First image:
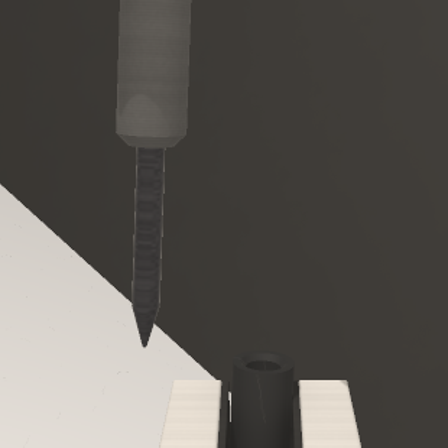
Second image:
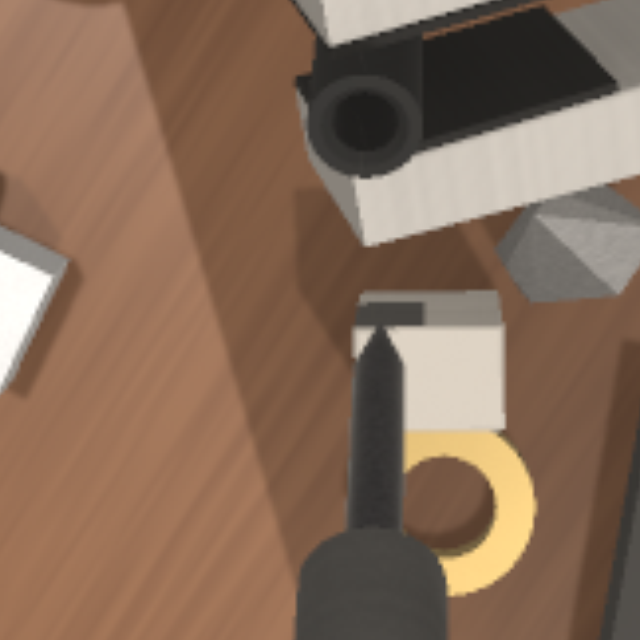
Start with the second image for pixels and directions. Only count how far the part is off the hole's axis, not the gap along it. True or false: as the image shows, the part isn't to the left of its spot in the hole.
True
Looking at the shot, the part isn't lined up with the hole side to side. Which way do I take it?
Left
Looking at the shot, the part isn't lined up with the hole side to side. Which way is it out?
Right
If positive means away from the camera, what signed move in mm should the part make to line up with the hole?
-20.0 mm
